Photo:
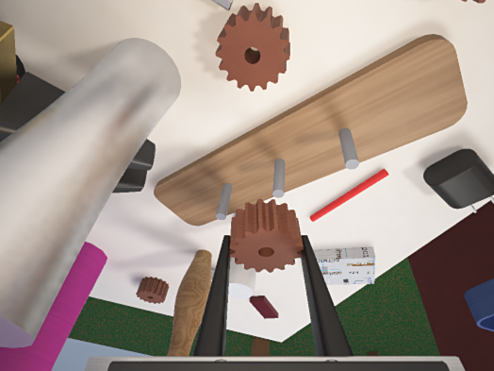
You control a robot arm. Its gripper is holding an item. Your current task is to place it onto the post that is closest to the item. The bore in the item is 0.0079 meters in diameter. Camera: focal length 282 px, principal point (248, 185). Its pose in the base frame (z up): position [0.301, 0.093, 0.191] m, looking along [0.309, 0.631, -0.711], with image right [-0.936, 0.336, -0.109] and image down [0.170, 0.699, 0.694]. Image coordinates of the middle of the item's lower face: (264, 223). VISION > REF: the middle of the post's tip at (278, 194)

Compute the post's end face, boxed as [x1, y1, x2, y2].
[272, 189, 284, 197]
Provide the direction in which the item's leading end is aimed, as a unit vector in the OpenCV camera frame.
[0.00, -0.65, 0.76]
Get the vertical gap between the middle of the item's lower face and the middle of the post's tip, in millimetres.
27 mm
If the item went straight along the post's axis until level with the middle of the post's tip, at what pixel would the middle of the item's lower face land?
(267, 188)
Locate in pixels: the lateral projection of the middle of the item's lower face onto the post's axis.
(276, 228)
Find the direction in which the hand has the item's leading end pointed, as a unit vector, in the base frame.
[0.13, 0.03, -0.99]
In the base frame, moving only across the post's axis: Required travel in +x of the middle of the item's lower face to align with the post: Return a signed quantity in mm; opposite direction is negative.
-5
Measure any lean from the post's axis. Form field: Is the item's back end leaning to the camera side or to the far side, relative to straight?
The back end leans 4° to the camera side.
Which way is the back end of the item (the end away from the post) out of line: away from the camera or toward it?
Toward it
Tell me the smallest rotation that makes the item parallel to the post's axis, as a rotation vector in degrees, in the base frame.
[-2, 7, 0]
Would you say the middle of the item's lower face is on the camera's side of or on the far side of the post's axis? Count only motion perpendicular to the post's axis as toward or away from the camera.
Camera's side
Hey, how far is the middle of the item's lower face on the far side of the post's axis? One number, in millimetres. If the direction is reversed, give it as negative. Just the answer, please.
-4
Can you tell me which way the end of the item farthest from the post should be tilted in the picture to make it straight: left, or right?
Left
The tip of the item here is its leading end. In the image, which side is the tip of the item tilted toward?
Left
